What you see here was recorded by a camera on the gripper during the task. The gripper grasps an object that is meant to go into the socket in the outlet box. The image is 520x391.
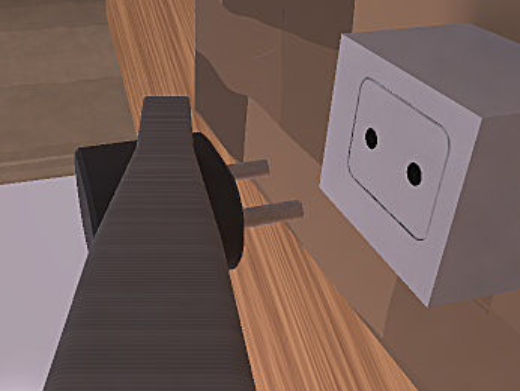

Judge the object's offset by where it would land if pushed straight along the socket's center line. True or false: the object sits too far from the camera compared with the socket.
False
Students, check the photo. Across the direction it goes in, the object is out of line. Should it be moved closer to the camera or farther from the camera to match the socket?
Farther
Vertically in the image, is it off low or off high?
Low
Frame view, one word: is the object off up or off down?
down
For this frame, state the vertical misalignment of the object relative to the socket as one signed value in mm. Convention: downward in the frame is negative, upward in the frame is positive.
-3.9 mm
